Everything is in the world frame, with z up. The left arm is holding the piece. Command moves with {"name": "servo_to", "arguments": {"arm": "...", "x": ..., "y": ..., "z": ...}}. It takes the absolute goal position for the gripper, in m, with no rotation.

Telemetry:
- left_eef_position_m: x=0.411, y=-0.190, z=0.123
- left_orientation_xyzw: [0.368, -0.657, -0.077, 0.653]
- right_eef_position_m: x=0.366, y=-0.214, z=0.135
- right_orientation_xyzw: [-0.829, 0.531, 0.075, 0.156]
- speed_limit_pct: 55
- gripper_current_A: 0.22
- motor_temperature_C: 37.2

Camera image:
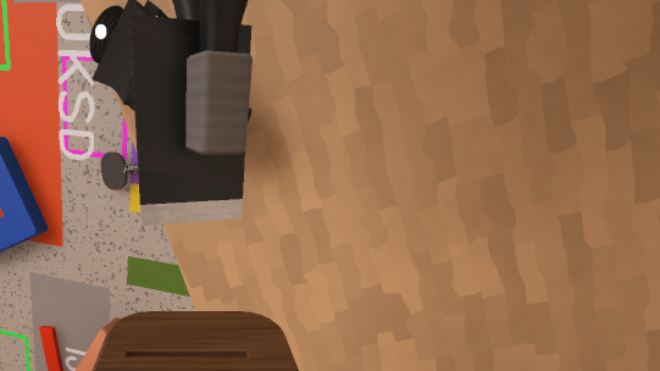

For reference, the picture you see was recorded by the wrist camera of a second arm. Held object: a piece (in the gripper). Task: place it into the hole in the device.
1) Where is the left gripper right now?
x=0.411, y=-0.190, z=0.123
